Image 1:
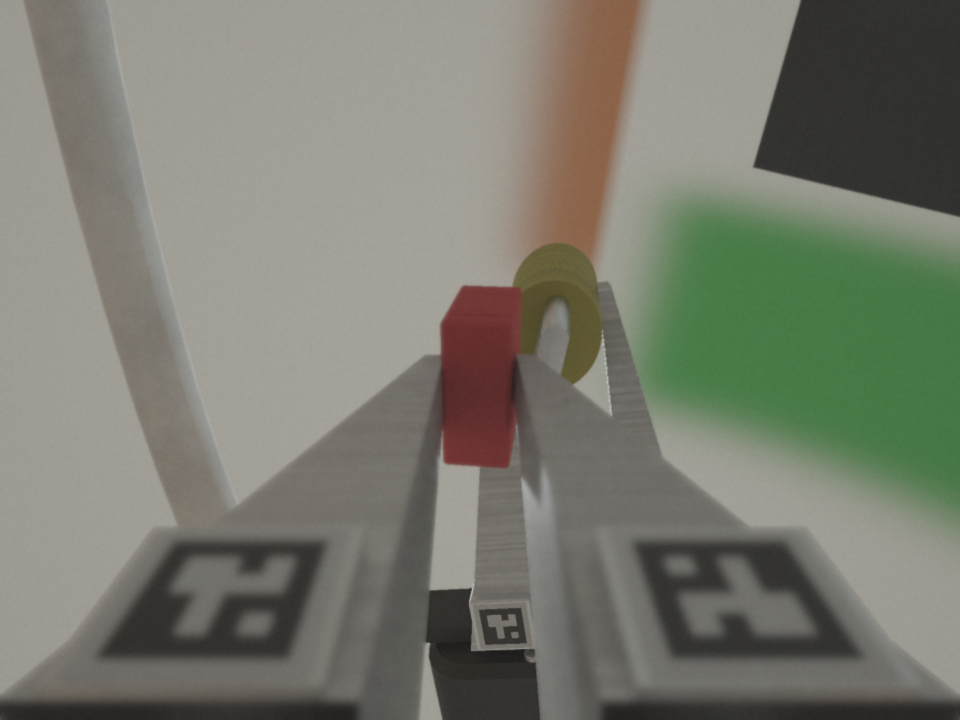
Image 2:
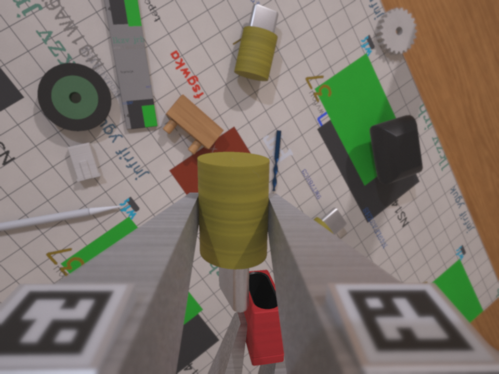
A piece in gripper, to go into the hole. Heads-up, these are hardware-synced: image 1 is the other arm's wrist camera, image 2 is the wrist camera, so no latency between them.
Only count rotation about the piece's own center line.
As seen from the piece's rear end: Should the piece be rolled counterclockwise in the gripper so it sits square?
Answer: no
